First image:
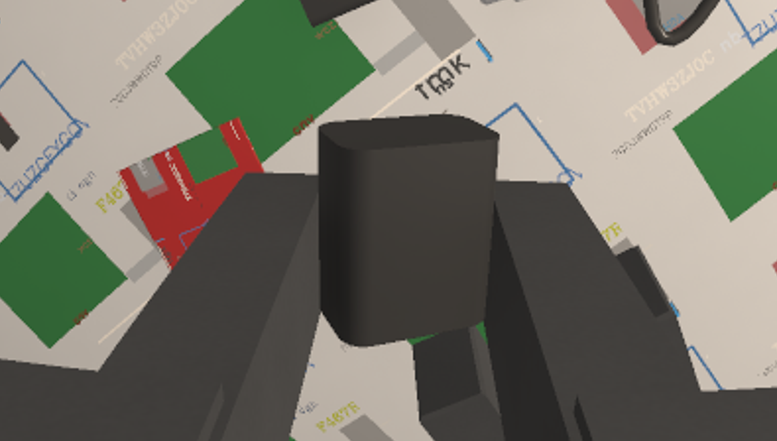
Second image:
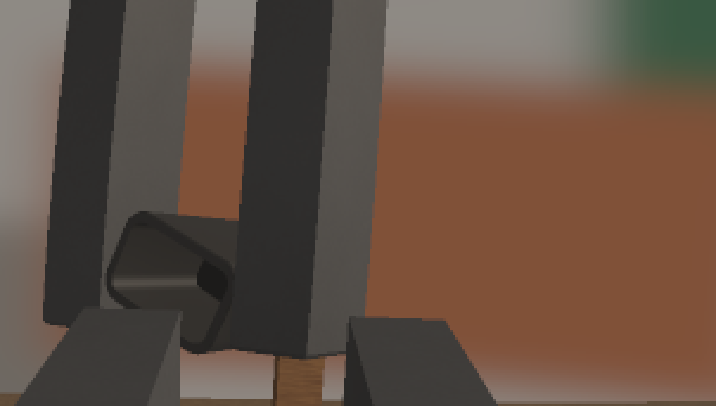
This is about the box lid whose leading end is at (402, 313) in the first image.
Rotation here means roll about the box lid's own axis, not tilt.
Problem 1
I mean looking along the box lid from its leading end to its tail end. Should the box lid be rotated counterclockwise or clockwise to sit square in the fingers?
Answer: Counterclockwise
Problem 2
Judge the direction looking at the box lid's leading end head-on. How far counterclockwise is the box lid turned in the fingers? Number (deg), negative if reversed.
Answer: -24
